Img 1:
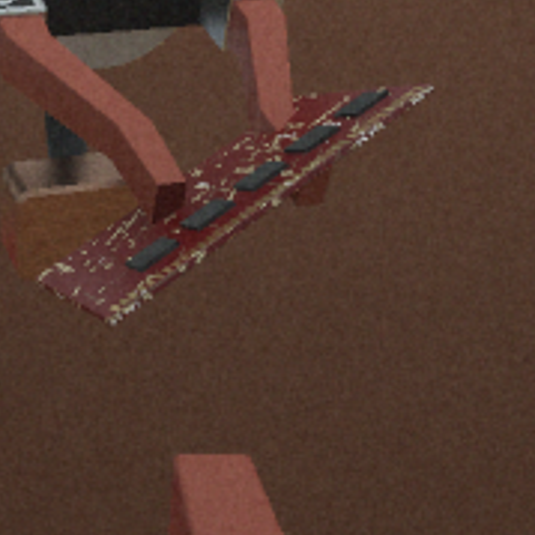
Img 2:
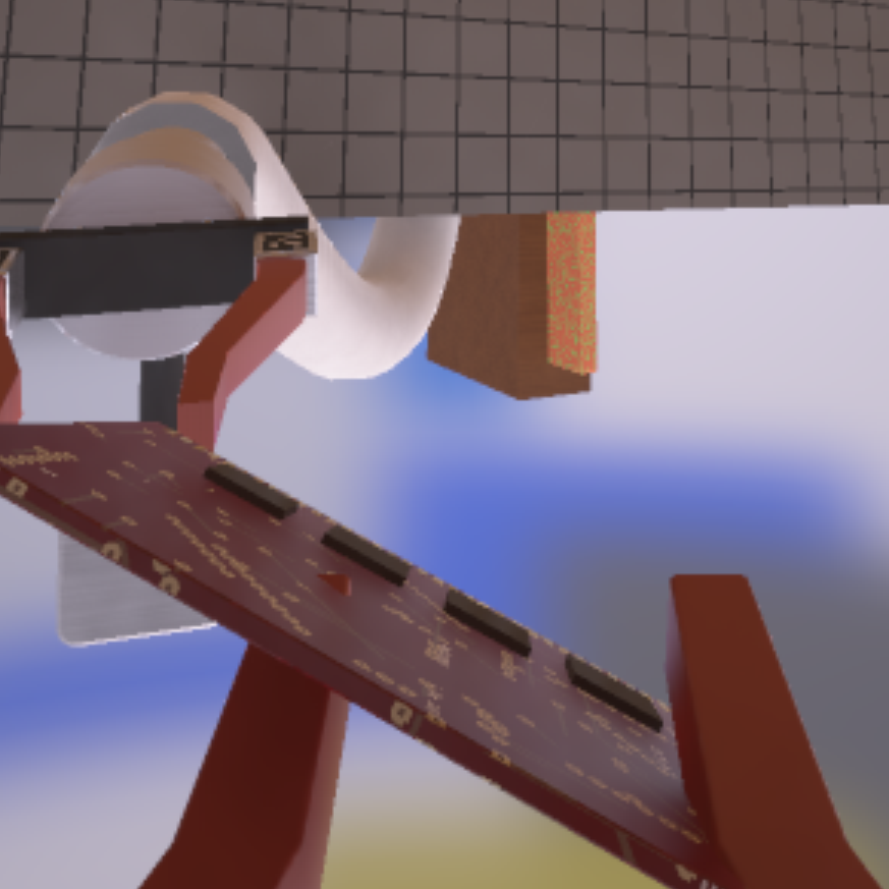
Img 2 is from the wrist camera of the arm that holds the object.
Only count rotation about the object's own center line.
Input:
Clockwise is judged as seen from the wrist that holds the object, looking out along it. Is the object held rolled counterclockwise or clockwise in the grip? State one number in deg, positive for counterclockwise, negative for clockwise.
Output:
-25
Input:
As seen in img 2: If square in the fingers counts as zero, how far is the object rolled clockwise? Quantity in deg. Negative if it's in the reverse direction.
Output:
+25
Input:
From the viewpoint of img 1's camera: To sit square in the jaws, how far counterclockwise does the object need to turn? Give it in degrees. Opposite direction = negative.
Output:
-25
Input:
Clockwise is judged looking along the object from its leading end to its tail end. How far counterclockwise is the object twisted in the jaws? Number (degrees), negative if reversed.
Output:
+25
